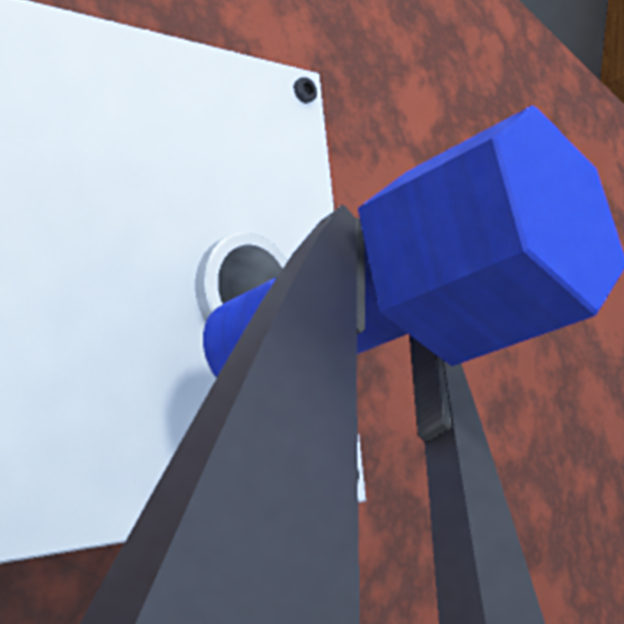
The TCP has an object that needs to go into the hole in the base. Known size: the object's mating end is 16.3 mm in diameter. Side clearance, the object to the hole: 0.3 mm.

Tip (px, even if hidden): (236, 349)
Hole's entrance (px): (254, 287)
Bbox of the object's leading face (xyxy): [203, 310, 267, 390]
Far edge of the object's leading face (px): (264, 340)
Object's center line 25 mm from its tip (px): (337, 305)
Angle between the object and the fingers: 67°
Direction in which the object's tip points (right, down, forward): [-0.72, 0.40, 0.57]
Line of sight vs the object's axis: 43°
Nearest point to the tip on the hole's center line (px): (284, 277)
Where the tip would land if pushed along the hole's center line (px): (206, 358)
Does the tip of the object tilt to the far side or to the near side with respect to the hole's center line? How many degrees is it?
6° to the near side
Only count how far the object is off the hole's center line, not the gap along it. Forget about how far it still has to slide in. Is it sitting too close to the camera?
Yes
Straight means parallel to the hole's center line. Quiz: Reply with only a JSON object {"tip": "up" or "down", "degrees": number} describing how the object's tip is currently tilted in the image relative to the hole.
{"tip": "down", "degrees": 6}
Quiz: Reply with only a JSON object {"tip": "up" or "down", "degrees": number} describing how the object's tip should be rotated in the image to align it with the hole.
{"tip": "up", "degrees": 6}
